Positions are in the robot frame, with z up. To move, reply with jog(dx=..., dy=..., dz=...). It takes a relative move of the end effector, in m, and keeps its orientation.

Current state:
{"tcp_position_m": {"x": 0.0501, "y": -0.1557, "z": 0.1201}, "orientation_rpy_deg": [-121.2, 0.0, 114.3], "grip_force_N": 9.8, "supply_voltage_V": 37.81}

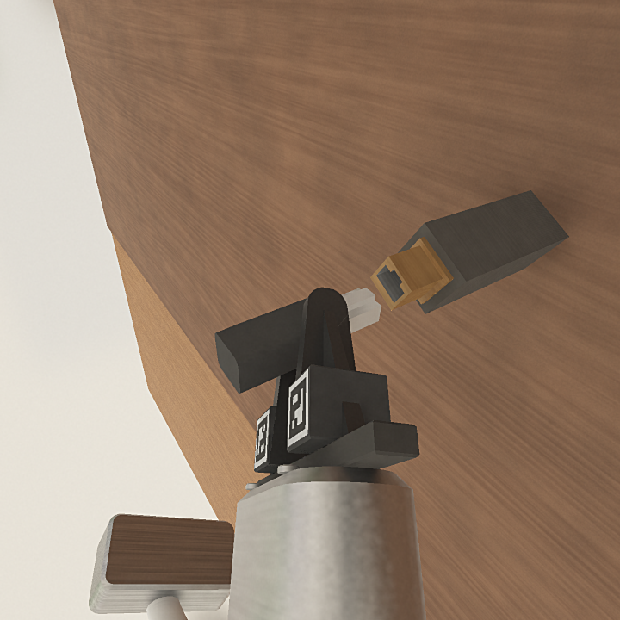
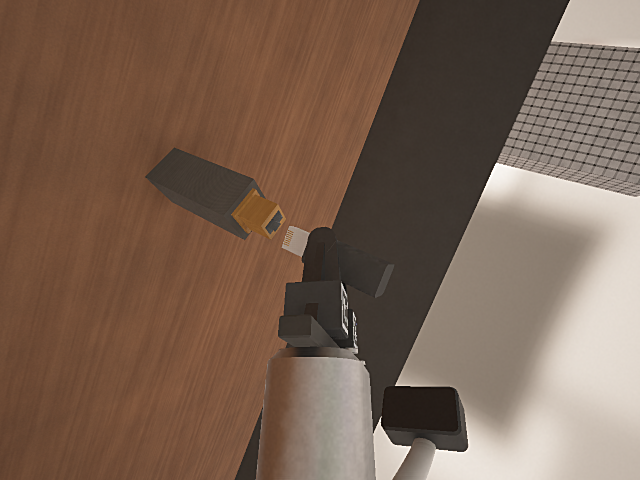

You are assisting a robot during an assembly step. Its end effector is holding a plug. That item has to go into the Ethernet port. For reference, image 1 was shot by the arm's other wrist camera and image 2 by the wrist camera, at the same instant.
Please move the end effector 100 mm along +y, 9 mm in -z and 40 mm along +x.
jog(dx=0.0400, dy=0.1000, dz=-0.0090)
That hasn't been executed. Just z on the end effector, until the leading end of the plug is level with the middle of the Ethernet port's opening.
jog(dx=0.0000, dy=0.0000, dz=-0.0127)
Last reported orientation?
[-121.2, 0.0, 114.3]
